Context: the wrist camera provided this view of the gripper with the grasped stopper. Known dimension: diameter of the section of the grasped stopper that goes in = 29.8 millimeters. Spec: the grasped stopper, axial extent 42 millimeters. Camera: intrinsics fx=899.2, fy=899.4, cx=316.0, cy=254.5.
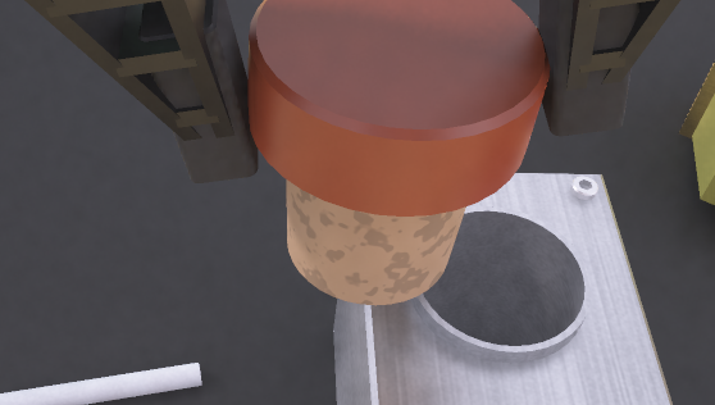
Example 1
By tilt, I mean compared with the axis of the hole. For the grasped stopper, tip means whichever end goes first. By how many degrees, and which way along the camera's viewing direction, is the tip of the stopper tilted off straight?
3° toward the camera
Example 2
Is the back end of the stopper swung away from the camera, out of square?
Yes
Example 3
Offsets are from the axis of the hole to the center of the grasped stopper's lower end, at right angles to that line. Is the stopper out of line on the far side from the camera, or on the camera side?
On the camera side, 7.5 mm.
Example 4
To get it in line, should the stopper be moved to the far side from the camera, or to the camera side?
To the far side from the camera, 7.5 mm.
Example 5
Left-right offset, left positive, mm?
23.8 mm
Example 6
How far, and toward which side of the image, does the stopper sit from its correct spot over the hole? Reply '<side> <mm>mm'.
left 23.8mm
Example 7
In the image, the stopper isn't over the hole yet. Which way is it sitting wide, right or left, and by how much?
Left, 23.8 mm
